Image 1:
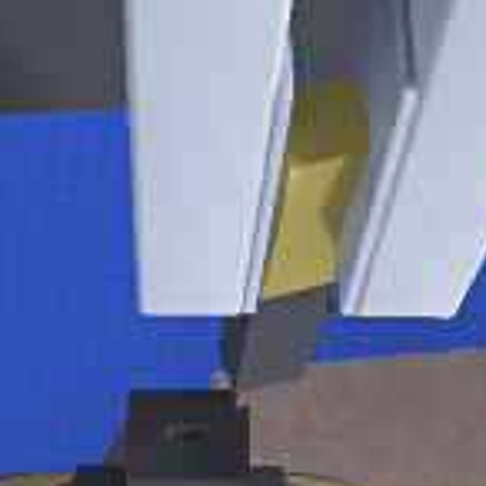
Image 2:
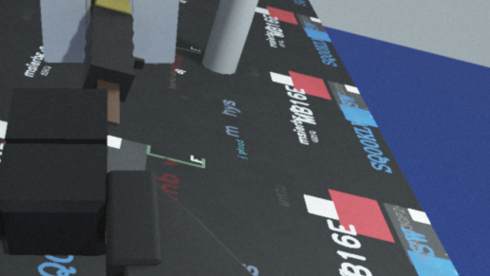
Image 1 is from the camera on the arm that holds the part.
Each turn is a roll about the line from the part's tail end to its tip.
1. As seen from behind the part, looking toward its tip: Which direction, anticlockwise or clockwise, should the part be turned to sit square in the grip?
Clockwise
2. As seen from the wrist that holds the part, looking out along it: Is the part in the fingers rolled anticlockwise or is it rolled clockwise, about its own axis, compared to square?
Anticlockwise
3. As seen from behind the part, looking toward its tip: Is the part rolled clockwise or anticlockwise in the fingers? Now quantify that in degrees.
16 degrees anticlockwise
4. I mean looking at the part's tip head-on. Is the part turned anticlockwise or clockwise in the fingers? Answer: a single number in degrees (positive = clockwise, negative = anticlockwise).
16
